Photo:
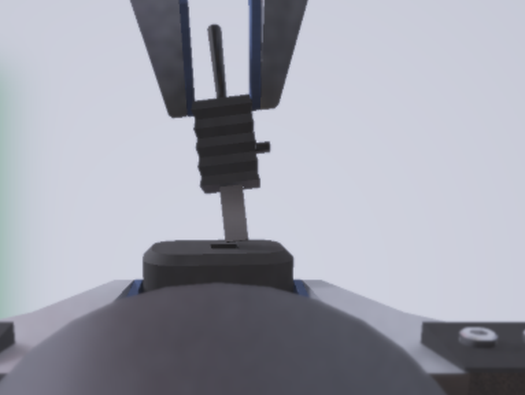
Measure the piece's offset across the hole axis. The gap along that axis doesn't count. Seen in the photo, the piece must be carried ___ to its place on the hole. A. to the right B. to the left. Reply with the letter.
B

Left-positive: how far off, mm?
-3.1 mm

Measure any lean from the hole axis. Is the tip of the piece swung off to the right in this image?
Yes.

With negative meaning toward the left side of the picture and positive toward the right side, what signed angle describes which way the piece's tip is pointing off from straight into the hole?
+6°

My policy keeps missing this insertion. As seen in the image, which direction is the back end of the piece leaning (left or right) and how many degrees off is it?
Left, 6 degrees

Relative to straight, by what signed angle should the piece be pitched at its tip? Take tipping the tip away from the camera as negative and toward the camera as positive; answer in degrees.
-13°
